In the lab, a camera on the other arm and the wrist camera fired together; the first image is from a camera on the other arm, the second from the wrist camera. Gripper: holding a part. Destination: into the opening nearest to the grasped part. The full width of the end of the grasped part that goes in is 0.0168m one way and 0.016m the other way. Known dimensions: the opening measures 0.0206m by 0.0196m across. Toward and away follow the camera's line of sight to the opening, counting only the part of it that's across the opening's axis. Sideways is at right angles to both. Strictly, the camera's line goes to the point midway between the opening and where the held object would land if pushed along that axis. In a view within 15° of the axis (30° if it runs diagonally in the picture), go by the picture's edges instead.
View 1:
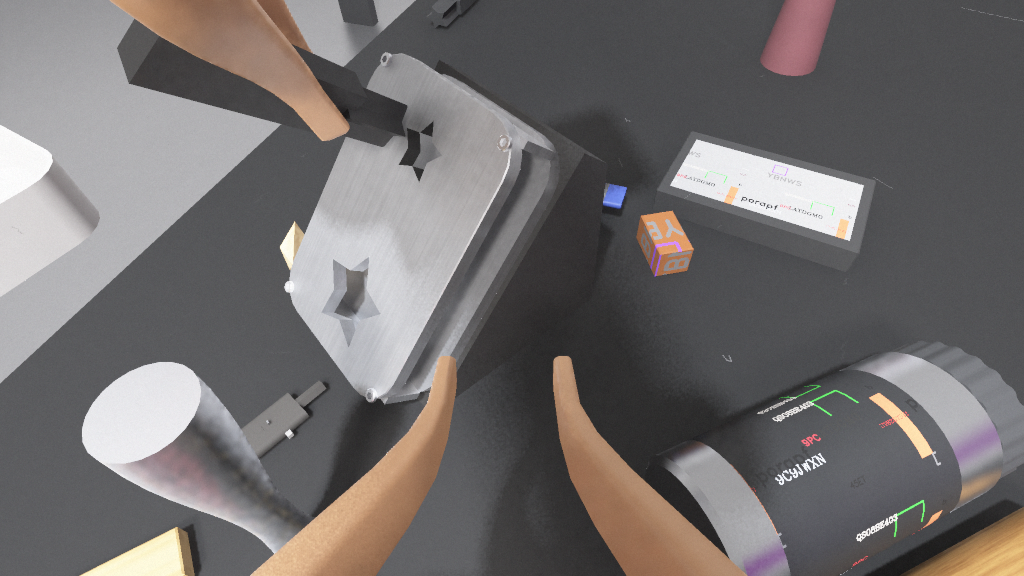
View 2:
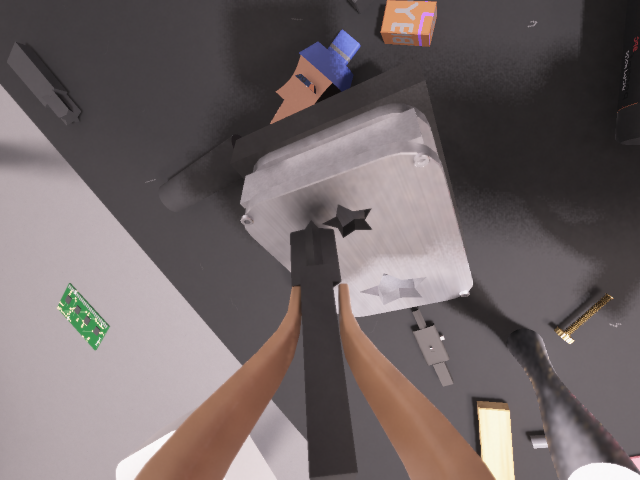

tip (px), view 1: x=391, y=122
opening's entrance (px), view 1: x=419, y=150
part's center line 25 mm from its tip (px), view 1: x=333, y=102
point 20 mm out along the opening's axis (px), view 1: x=371, y=134
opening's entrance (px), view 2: x=349, y=221
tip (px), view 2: x=312, y=235
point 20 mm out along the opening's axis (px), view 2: x=351, y=265
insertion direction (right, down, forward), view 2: [0.00, -0.81, 0.59]
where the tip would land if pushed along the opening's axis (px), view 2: x=312, y=228
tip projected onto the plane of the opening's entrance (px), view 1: x=398, y=125
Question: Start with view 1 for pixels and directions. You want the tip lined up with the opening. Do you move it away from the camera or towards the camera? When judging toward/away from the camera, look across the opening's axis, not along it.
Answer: towards
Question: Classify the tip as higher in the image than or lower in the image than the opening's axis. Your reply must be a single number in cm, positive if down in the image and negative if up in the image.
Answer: -0.6
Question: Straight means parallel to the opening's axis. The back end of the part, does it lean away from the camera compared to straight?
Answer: No
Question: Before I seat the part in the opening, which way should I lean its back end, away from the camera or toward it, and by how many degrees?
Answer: Away from the camera, by 6 degrees.
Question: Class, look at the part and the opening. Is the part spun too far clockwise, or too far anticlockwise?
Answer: clockwise
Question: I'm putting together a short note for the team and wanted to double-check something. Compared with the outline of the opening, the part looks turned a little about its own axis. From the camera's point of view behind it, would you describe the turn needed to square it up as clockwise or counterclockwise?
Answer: Counterclockwise
